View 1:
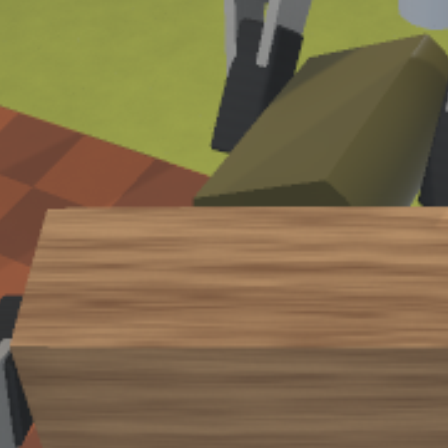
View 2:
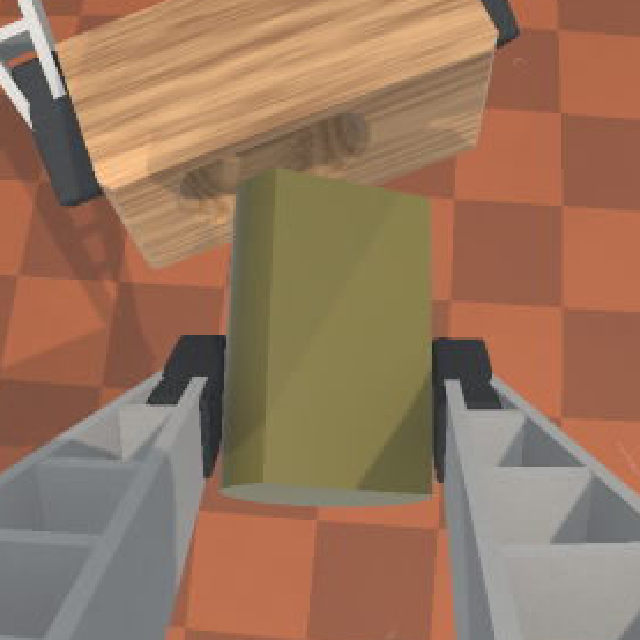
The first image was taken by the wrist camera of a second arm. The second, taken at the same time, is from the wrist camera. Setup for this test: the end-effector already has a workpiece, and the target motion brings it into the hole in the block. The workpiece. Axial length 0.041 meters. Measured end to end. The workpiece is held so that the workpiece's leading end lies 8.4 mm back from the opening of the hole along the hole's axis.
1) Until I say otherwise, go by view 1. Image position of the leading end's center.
[279, 235]

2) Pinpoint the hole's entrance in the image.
[320, 276]

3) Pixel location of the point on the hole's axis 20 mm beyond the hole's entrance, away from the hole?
[320, 182]

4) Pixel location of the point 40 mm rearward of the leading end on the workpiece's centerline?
[381, 89]

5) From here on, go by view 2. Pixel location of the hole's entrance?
[274, 169]

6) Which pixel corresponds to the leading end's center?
[332, 203]

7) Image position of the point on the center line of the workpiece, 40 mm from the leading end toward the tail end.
[325, 486]

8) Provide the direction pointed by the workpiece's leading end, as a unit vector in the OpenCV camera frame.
[0.02, -0.95, 0.30]

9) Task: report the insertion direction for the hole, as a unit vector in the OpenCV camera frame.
[-0.38, -0.88, 0.29]

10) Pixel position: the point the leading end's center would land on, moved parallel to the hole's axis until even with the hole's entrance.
[311, 155]

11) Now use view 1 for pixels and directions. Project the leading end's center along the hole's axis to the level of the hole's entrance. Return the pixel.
[278, 276]

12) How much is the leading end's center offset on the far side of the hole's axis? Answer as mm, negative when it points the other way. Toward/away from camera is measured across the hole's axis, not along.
0

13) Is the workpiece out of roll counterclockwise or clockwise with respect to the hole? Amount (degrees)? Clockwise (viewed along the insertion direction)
clockwise, 25.3 deg

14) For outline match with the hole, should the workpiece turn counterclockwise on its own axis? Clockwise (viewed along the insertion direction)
yes

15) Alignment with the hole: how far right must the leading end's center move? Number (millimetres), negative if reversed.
6

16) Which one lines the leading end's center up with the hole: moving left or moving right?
right
